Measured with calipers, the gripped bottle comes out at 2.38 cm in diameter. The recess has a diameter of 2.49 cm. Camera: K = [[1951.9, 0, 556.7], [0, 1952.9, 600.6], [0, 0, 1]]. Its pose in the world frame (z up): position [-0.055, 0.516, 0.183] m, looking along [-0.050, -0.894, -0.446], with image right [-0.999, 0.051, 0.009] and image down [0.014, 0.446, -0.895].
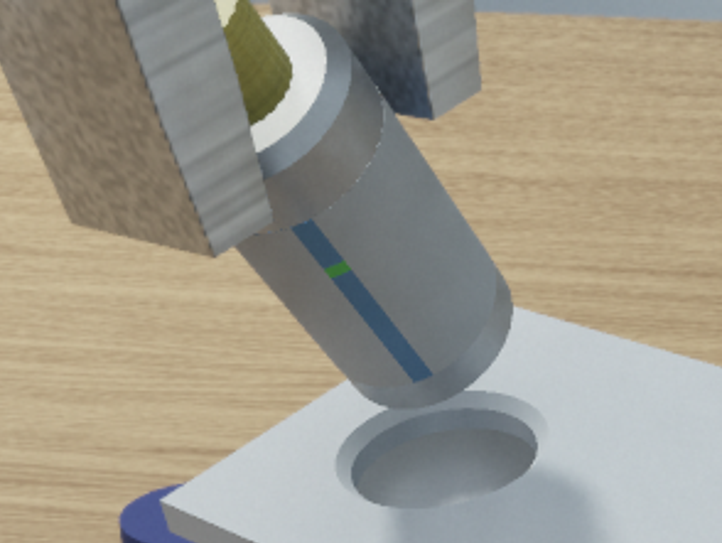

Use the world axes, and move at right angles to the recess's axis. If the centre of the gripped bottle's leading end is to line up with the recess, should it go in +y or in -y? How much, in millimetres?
+y, 6 mm

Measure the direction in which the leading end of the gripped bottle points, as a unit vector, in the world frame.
[-0.39, -0.53, -0.75]

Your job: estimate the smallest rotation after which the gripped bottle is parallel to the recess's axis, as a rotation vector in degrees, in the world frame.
[24, -16, -1]

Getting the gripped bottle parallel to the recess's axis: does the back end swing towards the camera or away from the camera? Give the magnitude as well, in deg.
away, 23 degrees

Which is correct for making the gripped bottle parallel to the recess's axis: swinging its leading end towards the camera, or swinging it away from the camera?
towards

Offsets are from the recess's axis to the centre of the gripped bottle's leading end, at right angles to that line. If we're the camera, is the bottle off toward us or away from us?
away from us

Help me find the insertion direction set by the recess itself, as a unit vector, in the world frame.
[-0.16, -0.16, -0.97]

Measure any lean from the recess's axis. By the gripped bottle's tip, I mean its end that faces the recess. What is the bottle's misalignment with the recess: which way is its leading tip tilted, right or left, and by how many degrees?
Right, 17 degrees

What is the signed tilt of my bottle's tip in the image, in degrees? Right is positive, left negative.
17°

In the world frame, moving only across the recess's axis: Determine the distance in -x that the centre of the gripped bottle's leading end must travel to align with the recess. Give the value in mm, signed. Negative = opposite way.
-1
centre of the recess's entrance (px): (441, 447)
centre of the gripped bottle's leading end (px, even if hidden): (433, 337)
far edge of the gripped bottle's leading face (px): (413, 284)
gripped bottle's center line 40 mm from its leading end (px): (287, 144)
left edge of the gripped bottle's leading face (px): (365, 366)
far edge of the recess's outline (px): (432, 400)
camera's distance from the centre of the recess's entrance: 25.6 cm
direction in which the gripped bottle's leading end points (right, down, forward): [0.36, 0.43, 0.83]
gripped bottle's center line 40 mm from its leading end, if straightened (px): (371, 38)
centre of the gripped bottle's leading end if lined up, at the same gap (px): (423, 360)
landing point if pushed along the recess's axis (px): (451, 423)
